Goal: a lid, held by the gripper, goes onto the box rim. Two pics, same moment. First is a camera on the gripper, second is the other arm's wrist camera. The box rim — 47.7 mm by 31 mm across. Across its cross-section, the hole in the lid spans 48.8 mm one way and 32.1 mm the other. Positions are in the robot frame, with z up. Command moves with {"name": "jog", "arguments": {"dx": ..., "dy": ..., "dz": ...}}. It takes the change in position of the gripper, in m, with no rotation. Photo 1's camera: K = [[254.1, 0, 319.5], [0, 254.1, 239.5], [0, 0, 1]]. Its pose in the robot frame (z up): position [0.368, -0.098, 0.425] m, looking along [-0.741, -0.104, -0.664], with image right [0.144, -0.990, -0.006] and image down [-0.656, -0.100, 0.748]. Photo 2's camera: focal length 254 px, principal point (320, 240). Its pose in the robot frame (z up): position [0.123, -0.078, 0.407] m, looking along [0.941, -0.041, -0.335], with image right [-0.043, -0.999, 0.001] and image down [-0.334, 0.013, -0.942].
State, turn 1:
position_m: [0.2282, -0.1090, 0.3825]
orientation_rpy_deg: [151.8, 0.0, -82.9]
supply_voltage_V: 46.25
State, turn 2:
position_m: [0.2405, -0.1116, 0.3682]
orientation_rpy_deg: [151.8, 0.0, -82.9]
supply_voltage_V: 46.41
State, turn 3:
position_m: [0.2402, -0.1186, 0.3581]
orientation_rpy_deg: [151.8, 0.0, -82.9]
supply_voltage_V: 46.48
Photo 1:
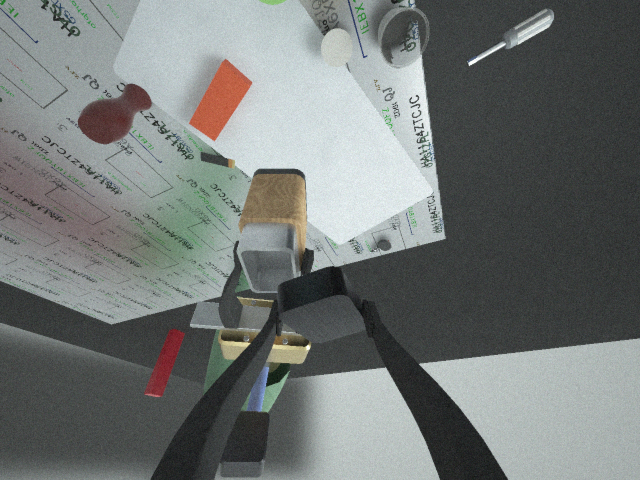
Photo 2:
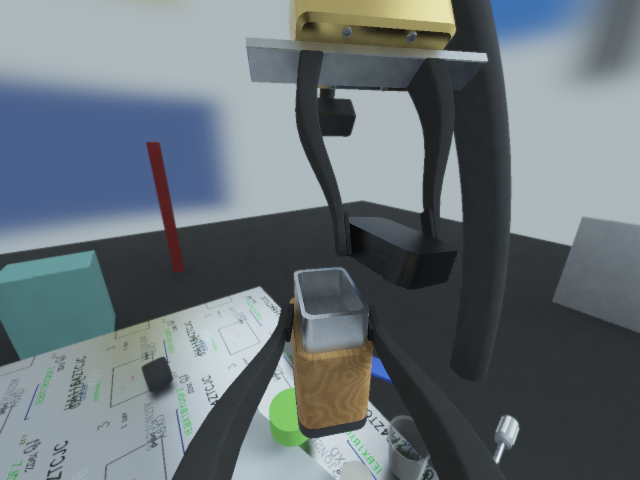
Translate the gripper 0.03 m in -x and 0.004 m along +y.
{"name": "jog", "arguments": {"dx": -0.0300, "dy": 0.0040, "dz": 0.0000}}
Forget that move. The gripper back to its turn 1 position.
{"name": "jog", "arguments": {"dx": -0.0120, "dy": 0.0096, "dz": 0.0244}}
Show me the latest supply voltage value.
46.48 V
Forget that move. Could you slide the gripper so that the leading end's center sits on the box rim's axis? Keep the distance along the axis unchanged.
{"name": "jog", "arguments": {"dx": -0.0024, "dy": 0.0313, "dz": 0.0000}}
